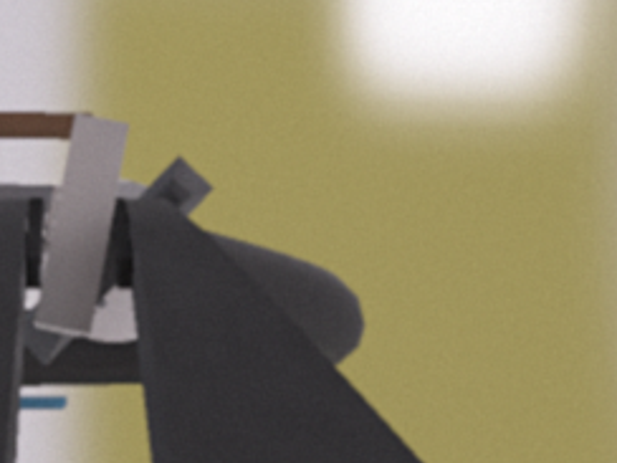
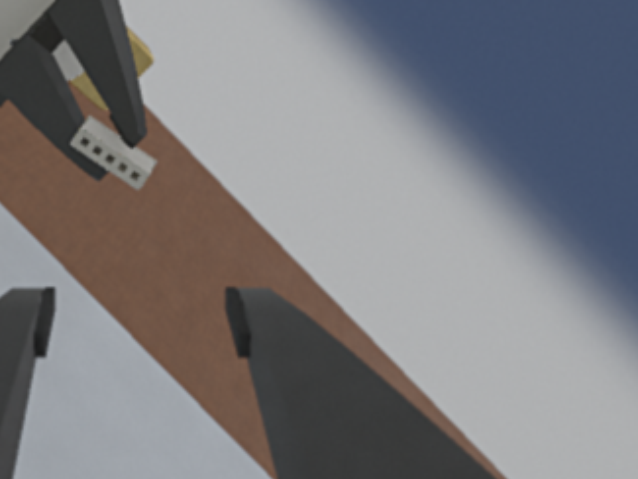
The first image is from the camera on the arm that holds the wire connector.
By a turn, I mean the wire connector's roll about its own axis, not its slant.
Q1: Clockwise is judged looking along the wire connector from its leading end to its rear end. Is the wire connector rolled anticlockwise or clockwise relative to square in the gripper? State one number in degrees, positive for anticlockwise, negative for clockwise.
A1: +11.2
